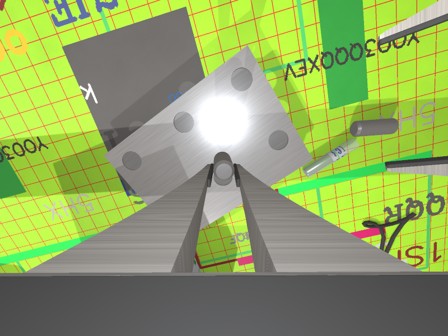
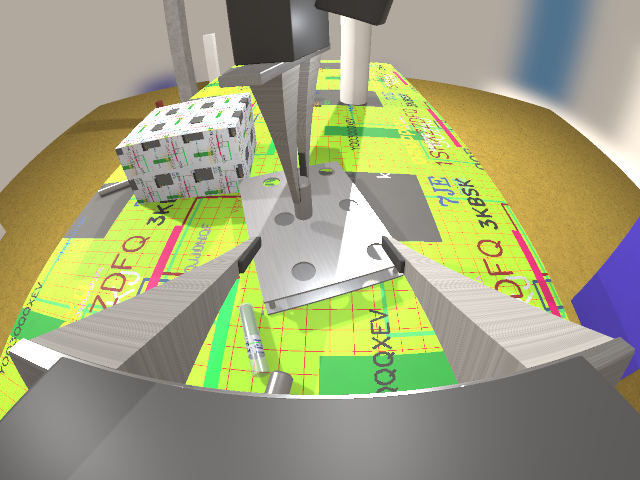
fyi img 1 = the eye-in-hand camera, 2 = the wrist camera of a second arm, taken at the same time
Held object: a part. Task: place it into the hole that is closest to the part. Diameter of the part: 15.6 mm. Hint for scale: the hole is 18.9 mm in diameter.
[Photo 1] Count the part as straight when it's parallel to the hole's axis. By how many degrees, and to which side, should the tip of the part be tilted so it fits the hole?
2° to the right
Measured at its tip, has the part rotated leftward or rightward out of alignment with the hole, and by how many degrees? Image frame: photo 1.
Leftward, 2°
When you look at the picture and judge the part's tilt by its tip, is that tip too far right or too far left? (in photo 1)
The tip is too far left.
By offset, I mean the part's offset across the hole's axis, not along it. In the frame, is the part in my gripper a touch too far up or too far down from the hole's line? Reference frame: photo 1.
up
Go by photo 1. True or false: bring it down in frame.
True
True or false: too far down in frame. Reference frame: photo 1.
False
